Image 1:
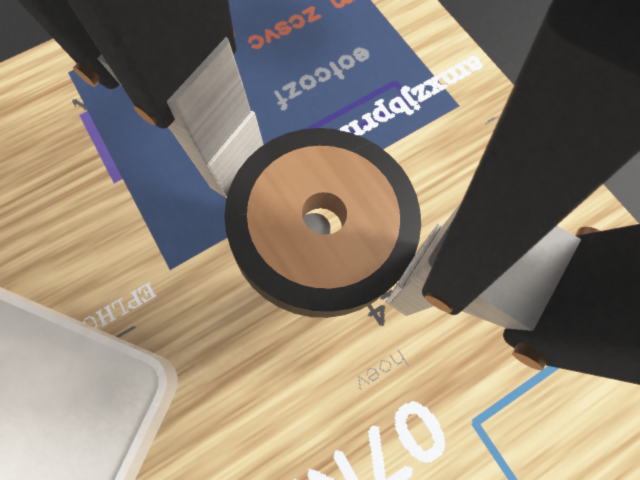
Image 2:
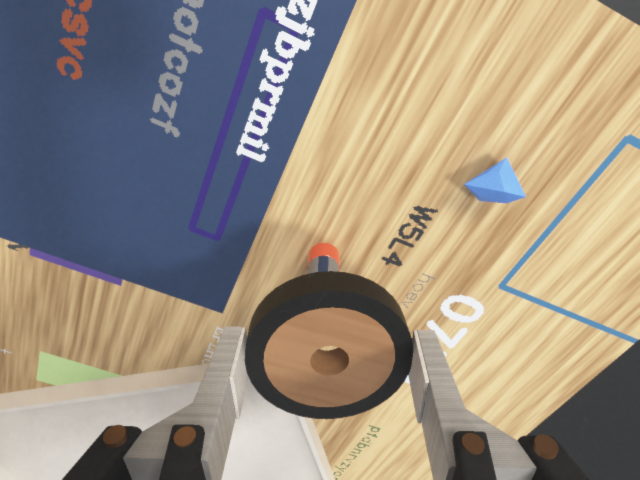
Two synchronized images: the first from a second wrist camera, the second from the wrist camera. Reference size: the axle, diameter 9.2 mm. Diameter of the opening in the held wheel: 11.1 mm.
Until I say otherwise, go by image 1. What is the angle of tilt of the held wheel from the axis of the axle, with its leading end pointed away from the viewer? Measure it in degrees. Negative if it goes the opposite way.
-1
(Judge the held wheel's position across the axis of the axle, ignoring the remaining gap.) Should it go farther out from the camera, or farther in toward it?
Farther out from the camera, 0.7 mm.
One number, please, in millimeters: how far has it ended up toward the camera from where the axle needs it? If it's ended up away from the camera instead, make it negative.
+0.7 mm
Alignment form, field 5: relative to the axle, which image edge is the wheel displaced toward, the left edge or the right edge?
Right edge
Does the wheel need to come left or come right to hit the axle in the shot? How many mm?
Left, 2.0 mm
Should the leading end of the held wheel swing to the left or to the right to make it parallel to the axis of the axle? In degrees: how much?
5° right
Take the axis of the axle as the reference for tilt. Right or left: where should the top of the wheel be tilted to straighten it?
left
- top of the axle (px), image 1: (313, 228)
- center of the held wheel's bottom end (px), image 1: (321, 227)
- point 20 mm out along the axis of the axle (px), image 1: (311, 199)
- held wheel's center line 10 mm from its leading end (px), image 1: (324, 213)
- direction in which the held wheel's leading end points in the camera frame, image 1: [-0.08, 0.32, 0.94]
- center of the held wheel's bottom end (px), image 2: (327, 336)
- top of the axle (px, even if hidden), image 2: (321, 332)
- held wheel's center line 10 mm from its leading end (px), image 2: (329, 359)
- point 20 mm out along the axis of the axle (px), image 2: (319, 384)
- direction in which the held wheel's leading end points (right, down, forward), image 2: [-0.04, -0.46, 0.89]
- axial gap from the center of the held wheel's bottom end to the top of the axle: 2.3 mm
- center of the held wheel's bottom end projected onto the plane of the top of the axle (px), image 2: (327, 331)
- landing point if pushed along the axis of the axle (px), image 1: (321, 230)
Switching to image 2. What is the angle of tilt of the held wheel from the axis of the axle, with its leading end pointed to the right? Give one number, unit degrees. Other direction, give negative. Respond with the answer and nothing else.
-4
